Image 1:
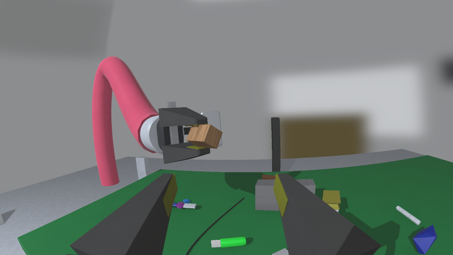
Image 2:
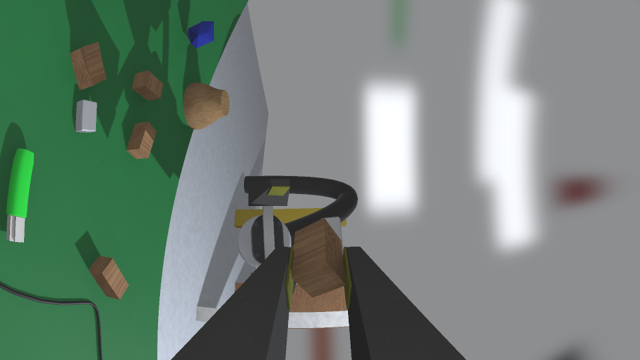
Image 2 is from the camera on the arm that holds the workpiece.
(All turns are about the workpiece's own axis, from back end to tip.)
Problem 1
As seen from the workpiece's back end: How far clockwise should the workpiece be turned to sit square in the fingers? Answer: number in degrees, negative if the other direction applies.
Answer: +32
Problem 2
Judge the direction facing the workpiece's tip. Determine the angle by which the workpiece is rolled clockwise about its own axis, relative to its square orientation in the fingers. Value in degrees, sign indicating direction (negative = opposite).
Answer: +32
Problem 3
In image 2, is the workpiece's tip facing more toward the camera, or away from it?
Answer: Away
